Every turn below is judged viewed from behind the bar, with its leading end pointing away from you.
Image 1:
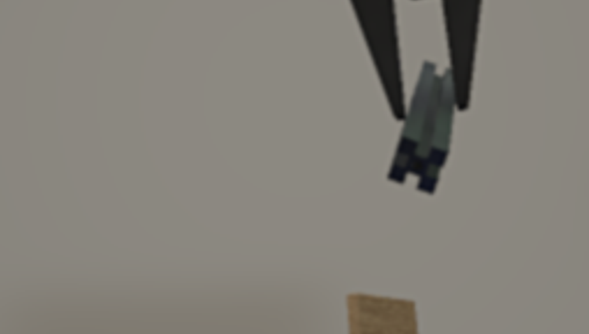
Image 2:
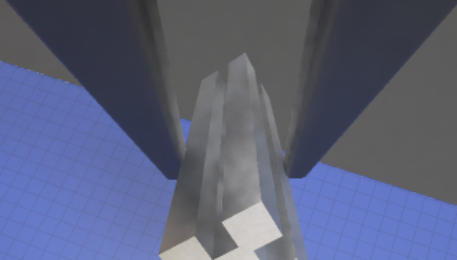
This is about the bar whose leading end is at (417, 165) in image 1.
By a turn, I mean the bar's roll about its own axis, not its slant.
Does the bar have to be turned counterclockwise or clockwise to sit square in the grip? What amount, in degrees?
Clockwise, 29.9 degrees
